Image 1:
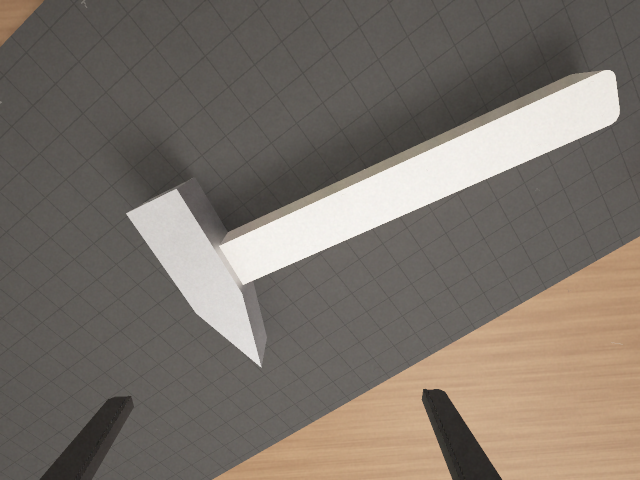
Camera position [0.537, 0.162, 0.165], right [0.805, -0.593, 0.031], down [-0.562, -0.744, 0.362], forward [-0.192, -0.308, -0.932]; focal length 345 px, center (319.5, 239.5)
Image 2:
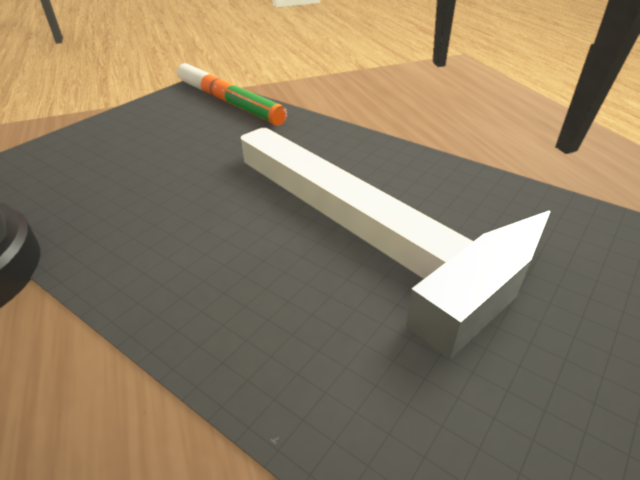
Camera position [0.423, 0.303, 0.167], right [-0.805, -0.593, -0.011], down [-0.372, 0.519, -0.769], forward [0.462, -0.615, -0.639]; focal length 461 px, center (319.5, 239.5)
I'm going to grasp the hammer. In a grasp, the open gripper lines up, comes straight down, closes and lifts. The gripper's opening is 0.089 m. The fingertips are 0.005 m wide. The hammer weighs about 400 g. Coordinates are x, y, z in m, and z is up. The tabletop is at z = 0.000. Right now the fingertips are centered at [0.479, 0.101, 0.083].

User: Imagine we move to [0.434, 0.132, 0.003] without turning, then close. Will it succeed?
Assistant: Yes.

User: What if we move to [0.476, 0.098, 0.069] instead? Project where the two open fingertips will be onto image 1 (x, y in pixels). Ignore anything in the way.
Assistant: [153, 376] and [407, 371]

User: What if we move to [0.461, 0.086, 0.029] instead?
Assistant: [183, 347] and [370, 343]

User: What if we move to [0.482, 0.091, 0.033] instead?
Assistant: [206, 322] and [404, 319]

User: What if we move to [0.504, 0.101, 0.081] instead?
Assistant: [196, 354] and [490, 348]

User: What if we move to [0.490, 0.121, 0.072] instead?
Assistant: [125, 316] and [408, 311]

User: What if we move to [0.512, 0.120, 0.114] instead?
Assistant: [99, 387] and [564, 376]

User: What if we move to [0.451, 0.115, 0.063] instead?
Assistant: [75, 369] and [320, 364]
